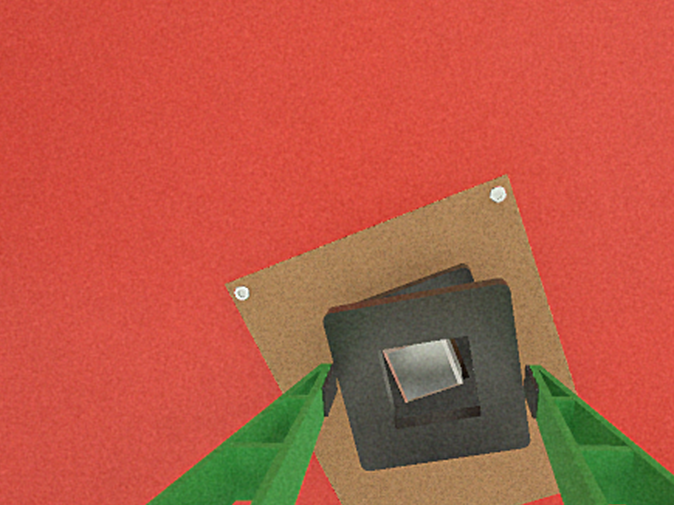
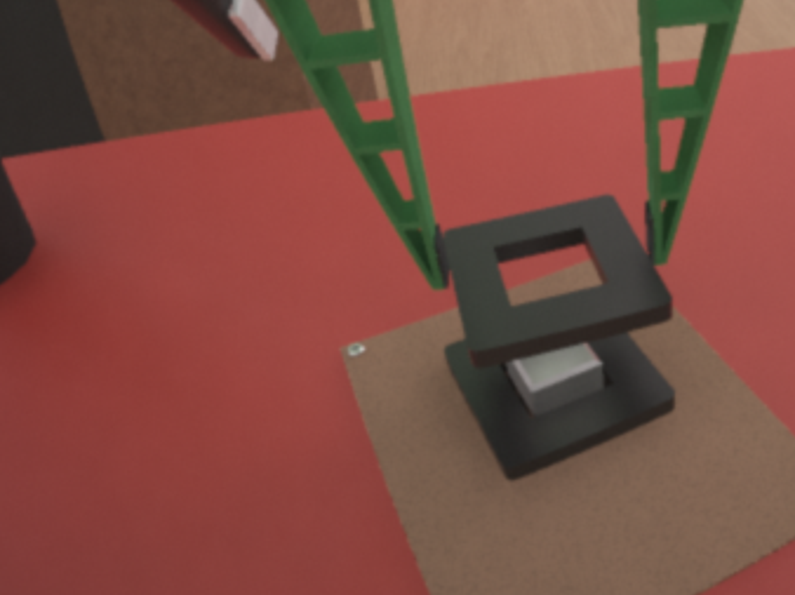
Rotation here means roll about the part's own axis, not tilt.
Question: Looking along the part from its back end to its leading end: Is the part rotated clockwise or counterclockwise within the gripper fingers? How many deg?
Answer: 11° counterclockwise
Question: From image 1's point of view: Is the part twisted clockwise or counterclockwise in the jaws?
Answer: Counterclockwise
